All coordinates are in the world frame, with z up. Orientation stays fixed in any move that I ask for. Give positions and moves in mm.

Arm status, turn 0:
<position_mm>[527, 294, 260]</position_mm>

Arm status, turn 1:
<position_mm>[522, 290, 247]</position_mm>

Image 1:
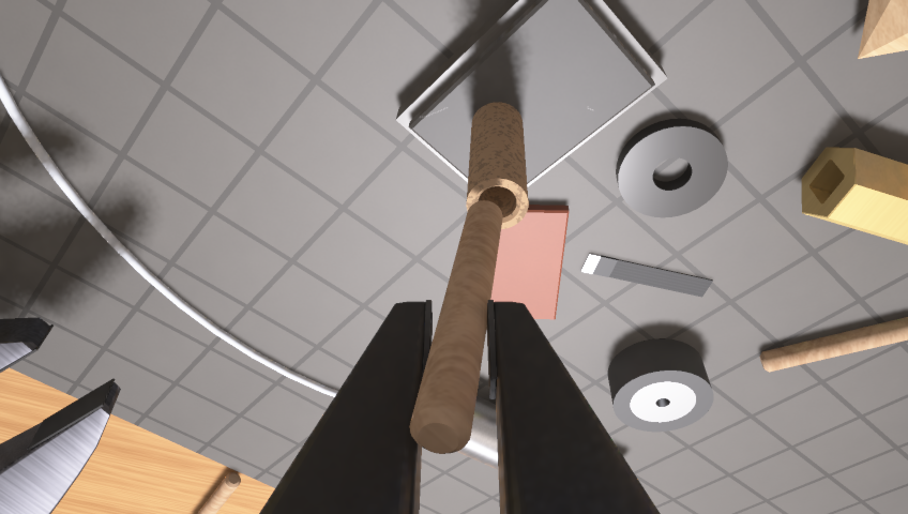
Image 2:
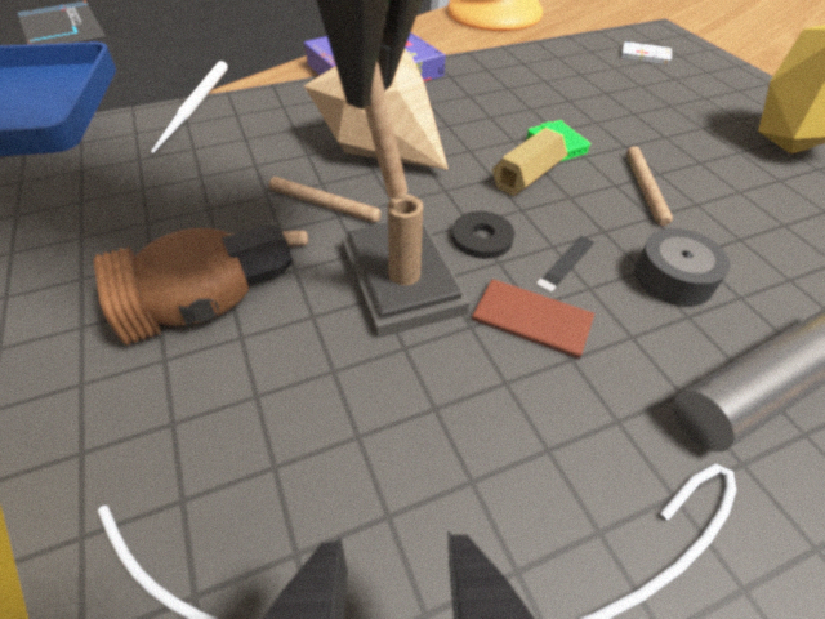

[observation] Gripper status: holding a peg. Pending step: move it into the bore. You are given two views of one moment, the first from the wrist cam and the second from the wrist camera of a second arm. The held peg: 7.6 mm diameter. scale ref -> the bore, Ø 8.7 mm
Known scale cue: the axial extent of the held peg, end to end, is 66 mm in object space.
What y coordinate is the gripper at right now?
290

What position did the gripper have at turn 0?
[527, 294, 260]
